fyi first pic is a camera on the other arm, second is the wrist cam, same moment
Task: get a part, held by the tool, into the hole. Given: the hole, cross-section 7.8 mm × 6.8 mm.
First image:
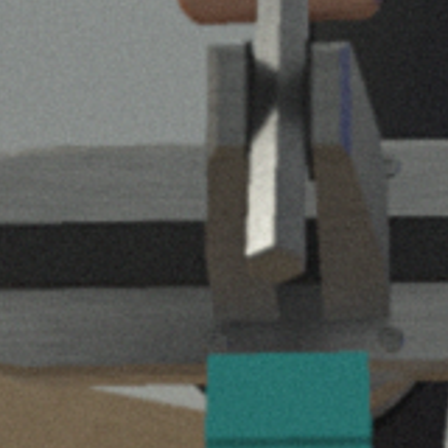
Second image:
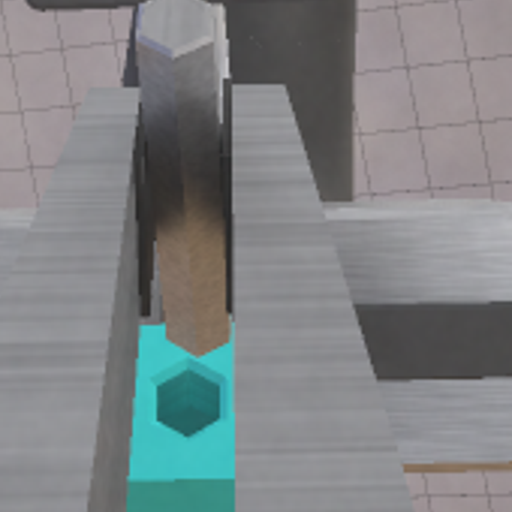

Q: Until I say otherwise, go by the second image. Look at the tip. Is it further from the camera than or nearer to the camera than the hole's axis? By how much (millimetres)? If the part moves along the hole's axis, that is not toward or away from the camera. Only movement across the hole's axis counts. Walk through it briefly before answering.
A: The second image: tip at (199, 325), hole at (187, 398)
The first image: tip at (275, 266), hole at (290, 399)
Let g be the gap along the axis, d the offset away from the second image's camera, and s the offset to the right in the second image
s ≈ 1.8 mm
In the second image it looks 6.6 mm out along the axis: 0.48 g + 0.88 d - 0.01 s = 6.6
In the first image it looks 15.0 mm out along the axis: 0.85 g + 0.53 d + 0.01 s = 15.0
Solving: g = 19.6 mm, d = -3.2 mm
=> nearer, 3.2 mm
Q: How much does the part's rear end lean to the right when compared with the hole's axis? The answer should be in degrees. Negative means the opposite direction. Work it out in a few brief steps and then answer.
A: Tip at (199, 325)
30 mm back along its center line: (185, 145)
If it were straight, that would be at (188, 141)
The difference has a component of 3.7 px to the left
At about 11.36 px/mm, that's 3.7 / 11.36 = 0.3 mm
Its rear end leans asin(0.3 / 30) = 1° that way, so its tip points to the right
=> -1
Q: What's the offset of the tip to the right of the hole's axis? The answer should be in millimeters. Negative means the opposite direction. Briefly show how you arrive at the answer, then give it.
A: Tip at (199, 325), hole at (187, 398)
Gap along the axis ≈ 19.5 mm
Pushed straight in, it lands at (205, 424)
Its miss has a component of 16.4 px to the right
Scale that way ≈ 9.35 px/mm
Offset = 16.4 / 9.35 = 1.8 mm
=> +1.8
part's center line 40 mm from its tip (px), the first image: (282, 24)
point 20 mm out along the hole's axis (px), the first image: (291, 247)
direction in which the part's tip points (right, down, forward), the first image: [0.00, 0.74, -0.68]
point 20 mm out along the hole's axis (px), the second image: (180, 296)
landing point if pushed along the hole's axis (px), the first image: (273, 414)
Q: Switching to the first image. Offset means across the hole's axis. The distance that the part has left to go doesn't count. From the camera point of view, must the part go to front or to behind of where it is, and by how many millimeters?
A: To front, 3.0 mm
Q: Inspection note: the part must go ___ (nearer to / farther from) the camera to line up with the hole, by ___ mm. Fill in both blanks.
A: Nearer to, 3.0 mm
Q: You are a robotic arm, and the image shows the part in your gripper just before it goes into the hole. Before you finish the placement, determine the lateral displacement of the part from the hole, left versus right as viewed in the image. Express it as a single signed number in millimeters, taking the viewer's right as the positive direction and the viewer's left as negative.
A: -1.8 mm
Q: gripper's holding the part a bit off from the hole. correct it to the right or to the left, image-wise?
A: to the right
